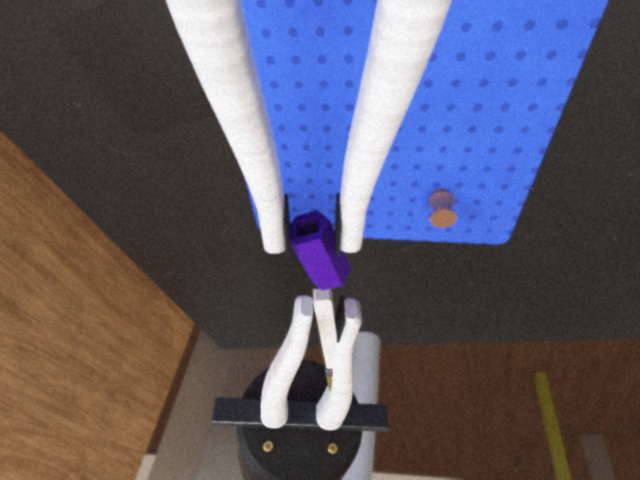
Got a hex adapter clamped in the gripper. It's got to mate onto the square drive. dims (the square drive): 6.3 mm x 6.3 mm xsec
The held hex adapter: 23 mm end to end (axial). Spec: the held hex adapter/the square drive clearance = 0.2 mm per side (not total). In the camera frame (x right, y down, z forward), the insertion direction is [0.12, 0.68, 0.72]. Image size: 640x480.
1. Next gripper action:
Tilt the hex adapter's back end 12.0° to the right, pivoting on its leading end. Twist it 3.2° clockwise, as seen from its back end. Move the hex adapter 3.9 mm to the left. Then guide it straight on.
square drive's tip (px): (322, 294)
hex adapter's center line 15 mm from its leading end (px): (316, 244)
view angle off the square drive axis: 35.7°
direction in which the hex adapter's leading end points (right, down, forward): [0.32, 0.65, 0.69]
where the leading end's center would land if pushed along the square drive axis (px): (333, 293)
